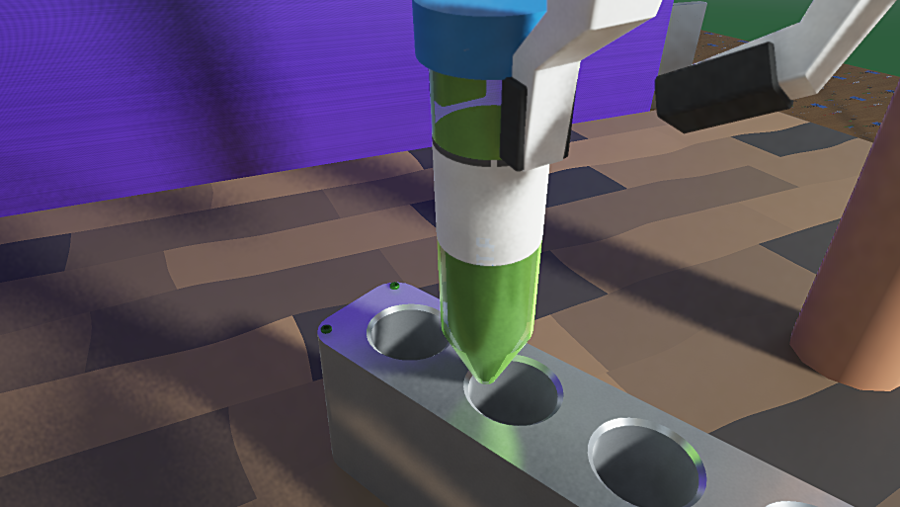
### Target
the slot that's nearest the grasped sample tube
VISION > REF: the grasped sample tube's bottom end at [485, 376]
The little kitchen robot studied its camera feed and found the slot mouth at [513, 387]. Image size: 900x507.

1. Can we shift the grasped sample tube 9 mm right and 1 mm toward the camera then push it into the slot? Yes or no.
No. Swing the grasped sample tube's top 7° away from the camera, pivoting on its lower end. Then make that move, and guide it straight in.

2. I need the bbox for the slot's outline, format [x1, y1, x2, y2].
[468, 357, 558, 421]

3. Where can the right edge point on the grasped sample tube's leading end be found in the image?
[496, 377]

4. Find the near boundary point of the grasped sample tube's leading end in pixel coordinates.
[484, 384]

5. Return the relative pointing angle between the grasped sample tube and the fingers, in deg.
0°

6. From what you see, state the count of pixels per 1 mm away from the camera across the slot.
2.1

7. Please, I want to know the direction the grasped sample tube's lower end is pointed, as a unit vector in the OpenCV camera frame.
[0.04, 0.77, 0.63]

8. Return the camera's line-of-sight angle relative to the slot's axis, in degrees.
46°

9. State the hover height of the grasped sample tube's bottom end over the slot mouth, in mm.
2 mm

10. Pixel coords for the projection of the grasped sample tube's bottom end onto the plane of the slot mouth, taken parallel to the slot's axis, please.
[485, 380]
